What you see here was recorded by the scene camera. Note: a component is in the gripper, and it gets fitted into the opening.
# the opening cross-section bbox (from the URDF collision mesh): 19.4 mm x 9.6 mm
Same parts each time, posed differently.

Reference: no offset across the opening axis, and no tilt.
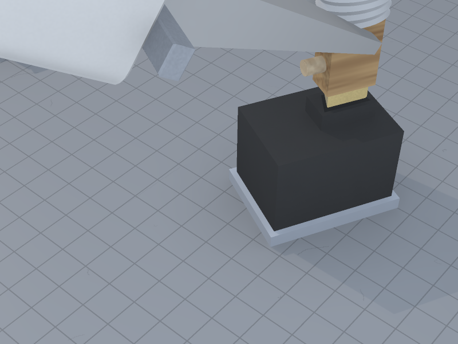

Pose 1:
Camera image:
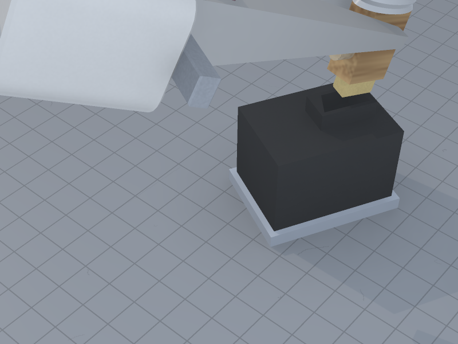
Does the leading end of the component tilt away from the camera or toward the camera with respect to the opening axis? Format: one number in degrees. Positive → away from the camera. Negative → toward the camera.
-12
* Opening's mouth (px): [341, 98]
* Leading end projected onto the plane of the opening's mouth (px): [348, 95]
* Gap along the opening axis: 3 mm

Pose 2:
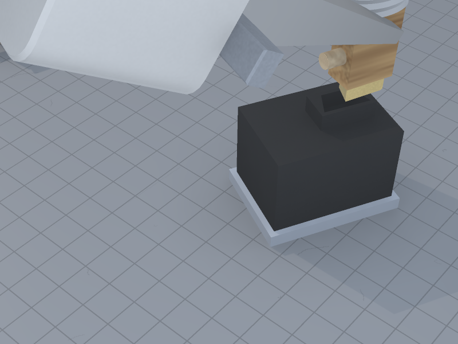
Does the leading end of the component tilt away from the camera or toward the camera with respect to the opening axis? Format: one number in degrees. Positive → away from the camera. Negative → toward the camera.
-2
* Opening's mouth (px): [341, 98]
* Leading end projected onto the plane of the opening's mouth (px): [354, 106]
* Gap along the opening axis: 7 mm

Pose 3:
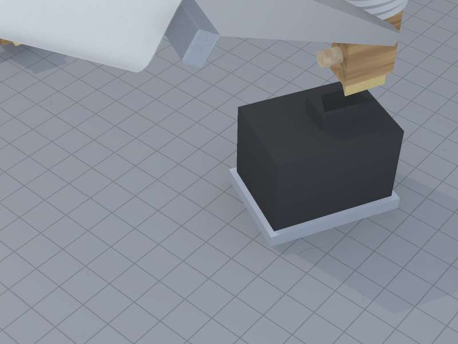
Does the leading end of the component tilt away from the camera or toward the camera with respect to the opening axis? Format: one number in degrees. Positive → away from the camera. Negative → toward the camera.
6
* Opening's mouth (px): [341, 98]
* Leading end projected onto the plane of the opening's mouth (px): [357, 95]
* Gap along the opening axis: 5 mm

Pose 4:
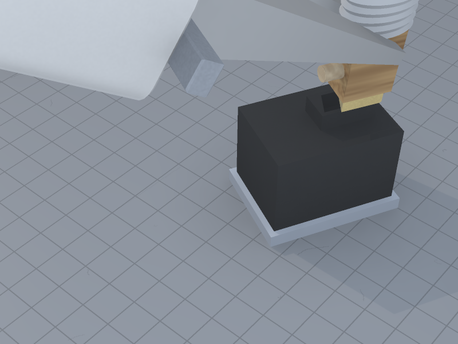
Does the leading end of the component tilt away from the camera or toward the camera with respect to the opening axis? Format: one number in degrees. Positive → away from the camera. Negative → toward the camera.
5
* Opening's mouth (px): [341, 98]
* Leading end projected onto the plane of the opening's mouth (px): [355, 107]
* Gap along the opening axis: 3 mm

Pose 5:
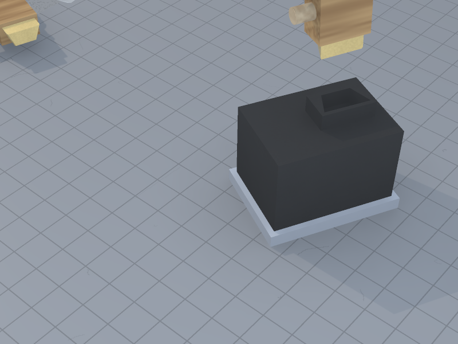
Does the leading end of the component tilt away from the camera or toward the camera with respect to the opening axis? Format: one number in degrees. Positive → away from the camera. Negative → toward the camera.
-2
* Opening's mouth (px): [341, 98]
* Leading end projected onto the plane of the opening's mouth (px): [330, 101]
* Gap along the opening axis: 23 mm
